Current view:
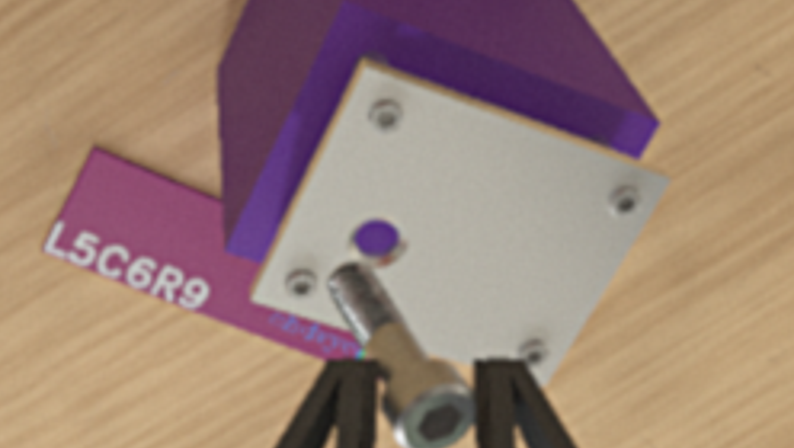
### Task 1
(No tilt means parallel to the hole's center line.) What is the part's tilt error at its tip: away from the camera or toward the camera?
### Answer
The tip is off by 4° toward the camera.

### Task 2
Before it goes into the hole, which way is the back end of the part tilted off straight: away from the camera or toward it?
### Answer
The back end is tilted 4° away from the camera.

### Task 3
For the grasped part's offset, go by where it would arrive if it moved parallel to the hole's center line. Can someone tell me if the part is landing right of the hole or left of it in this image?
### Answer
It's landing left of it.

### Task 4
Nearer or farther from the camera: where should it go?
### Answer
farther

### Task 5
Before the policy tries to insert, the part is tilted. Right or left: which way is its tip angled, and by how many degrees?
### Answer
Left, 13 degrees

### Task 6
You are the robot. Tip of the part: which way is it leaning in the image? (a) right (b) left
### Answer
b

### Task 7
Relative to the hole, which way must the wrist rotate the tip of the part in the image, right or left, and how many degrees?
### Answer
Right, 13 degrees
